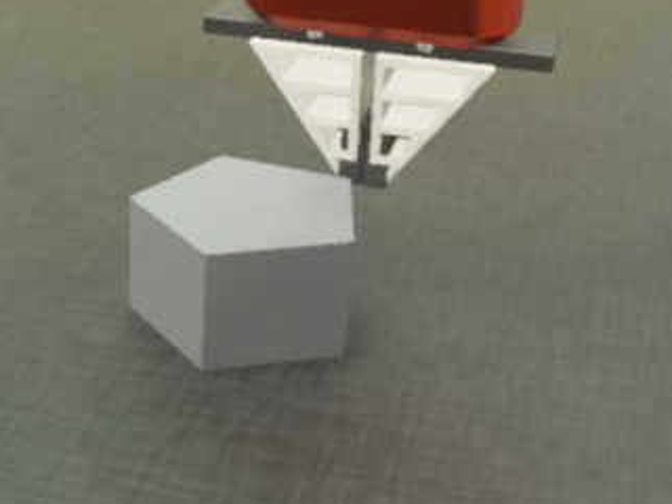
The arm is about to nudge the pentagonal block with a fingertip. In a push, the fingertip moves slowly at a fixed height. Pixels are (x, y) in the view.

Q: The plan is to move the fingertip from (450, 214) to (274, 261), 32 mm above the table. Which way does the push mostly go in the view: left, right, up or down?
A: left

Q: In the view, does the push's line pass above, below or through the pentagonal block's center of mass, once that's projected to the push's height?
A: Below it

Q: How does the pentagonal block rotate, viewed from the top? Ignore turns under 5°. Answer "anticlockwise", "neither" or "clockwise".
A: clockwise
